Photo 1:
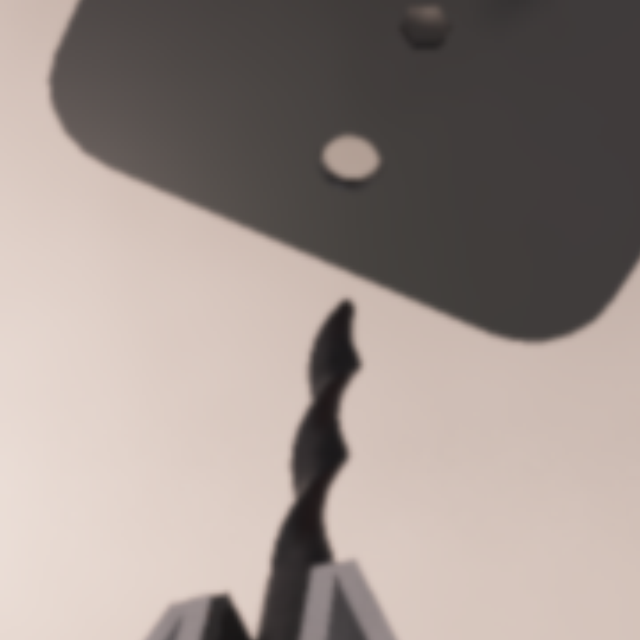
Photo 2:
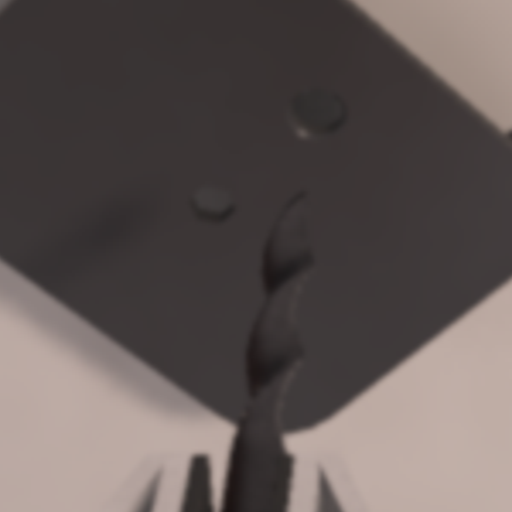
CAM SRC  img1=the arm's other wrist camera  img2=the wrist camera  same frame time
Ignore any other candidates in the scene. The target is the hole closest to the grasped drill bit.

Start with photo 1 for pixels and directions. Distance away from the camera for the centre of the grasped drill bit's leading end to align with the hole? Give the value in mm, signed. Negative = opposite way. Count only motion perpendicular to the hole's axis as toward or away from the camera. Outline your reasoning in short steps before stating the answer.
Photo 1: leading end at (342, 319), hole at (350, 163)
Photo 2: leading end at (296, 210), hole at (317, 114)
Let g be the gap along the axis, d the offset away from photo 1's camera, and s the offset to the right in photo 1
s ≈ 1.9 mm
In photo 1 it looks 14.3 mm out along the axis: 0.5 g + 0.87 d - 0.01 s = 14.3
In photo 2 it looks 9.4 mm out along the axis: 0.55 g - 0.79 d - 0.28 s = 9.4
Solving: g = 22.8 mm, d = 3.3 mm
=> -3.3
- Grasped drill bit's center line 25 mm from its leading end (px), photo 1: (312, 507)
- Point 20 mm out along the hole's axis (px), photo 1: (330, 268)
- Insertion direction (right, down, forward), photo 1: [0.00, -0.41, 0.91]
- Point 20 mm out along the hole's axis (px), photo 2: (301, 224)
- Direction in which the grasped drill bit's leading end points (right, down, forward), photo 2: [0.00, -0.43, 0.90]
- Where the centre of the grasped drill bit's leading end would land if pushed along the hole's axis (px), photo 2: (314, 84)
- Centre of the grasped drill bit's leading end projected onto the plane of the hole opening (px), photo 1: (363, 193)
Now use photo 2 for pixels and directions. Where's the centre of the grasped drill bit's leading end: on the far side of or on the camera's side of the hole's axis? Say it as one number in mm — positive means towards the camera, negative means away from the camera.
3.8
